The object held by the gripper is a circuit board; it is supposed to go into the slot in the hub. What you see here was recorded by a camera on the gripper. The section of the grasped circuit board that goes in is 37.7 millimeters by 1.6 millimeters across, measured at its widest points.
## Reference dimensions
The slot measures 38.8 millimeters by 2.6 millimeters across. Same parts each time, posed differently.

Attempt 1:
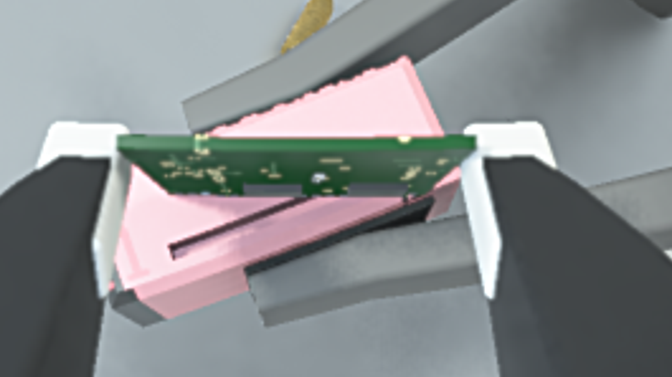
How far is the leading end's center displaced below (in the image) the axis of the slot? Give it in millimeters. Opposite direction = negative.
-2
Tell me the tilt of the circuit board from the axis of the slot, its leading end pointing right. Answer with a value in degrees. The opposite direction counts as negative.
-2
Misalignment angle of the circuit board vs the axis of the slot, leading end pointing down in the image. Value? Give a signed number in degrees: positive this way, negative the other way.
-7
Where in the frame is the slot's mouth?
x=292, y=207
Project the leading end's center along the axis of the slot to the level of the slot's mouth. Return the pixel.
x=296, y=193
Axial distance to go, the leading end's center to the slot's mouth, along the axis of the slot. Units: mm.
Unclear from nearly end-on: probably 0 to 4 mm. A look from the side would help.

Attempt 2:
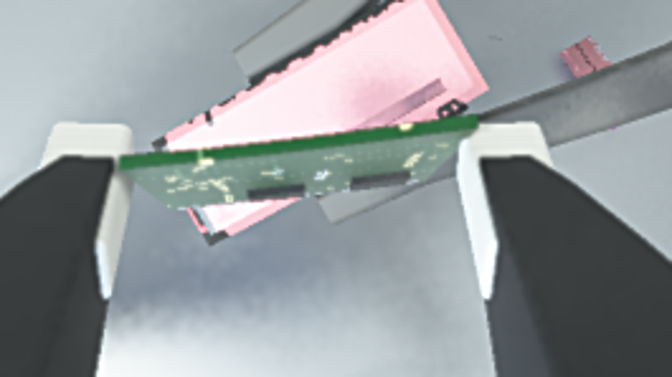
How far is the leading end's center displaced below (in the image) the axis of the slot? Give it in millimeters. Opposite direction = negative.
6
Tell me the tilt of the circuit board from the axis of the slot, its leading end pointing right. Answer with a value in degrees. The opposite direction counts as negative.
-7
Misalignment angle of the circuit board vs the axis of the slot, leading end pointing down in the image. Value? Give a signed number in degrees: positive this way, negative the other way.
13
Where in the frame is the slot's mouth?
x=345, y=140
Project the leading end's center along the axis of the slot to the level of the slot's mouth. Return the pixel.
x=318, y=173
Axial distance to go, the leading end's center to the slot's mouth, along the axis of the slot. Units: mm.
Unclear from nearly end-on: probably 10 to 31 mm. A look from the side would help.

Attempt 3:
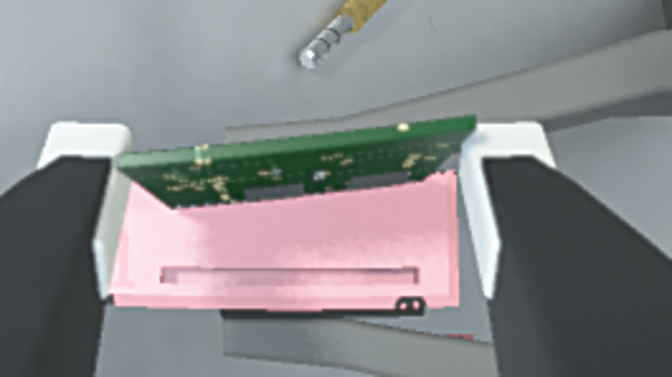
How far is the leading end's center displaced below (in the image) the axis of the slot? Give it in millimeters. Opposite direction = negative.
-13
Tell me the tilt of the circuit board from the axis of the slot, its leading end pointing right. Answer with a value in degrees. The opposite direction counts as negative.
2
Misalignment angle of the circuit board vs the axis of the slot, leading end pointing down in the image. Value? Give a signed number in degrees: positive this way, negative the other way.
0
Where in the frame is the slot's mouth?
x=290, y=277
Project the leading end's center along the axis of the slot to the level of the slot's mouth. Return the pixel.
x=295, y=194
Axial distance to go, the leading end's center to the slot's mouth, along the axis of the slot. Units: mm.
Unclear from nearly end-on: probably 0 to 7 mm. A look from the side would help.

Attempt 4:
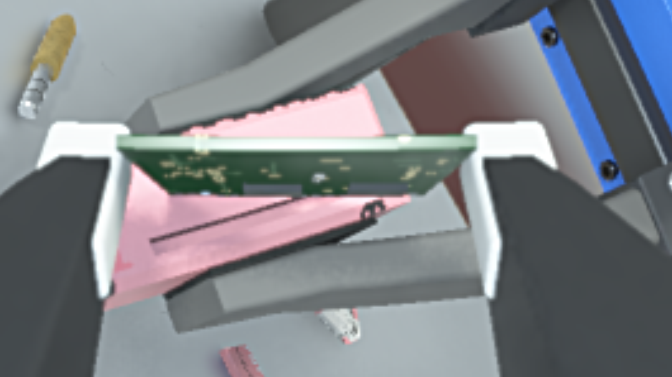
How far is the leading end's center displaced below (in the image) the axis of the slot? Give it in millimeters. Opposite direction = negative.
-2
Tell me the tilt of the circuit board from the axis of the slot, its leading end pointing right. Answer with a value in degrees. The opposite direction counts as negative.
22
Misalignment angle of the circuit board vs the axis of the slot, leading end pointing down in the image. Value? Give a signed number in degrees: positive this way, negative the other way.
-10
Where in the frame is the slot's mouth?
x=267, y=213
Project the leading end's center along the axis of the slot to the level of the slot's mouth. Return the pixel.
x=279, y=203
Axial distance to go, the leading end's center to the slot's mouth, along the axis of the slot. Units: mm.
7 mm
